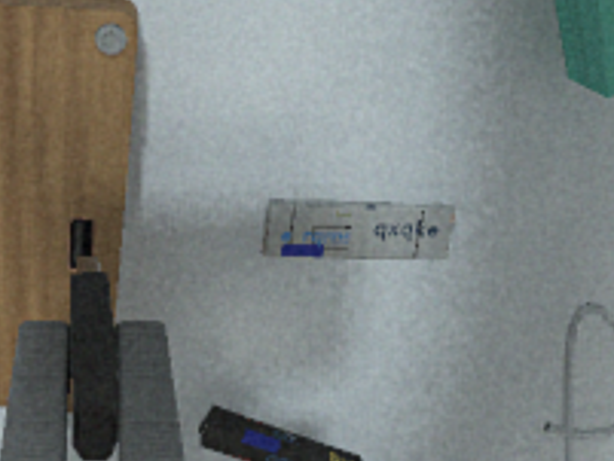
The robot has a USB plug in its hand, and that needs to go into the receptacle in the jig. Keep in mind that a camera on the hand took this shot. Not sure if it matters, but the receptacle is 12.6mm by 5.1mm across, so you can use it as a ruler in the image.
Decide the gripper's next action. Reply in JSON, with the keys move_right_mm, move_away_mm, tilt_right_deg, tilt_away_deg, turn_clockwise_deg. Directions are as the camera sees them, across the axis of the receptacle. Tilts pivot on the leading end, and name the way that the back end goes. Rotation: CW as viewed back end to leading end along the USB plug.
{"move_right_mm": -2.6, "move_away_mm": -3.7, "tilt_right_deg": -6, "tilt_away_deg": -1, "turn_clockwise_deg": 3}
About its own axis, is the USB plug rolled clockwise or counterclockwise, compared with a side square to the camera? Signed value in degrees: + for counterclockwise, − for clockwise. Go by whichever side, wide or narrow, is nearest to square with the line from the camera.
-3
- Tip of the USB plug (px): x=87, y=280
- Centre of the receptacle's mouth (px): x=81, y=244
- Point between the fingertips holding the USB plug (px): x=92, y=340
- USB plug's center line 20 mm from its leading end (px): x=90, y=332
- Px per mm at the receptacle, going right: 4.5
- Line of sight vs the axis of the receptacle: 26°
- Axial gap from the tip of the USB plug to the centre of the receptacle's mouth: 9.3 mm
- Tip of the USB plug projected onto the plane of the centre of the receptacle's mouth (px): x=90, y=260
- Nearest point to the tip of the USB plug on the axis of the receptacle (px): x=77, y=263
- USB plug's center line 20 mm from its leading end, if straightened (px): x=79, y=329
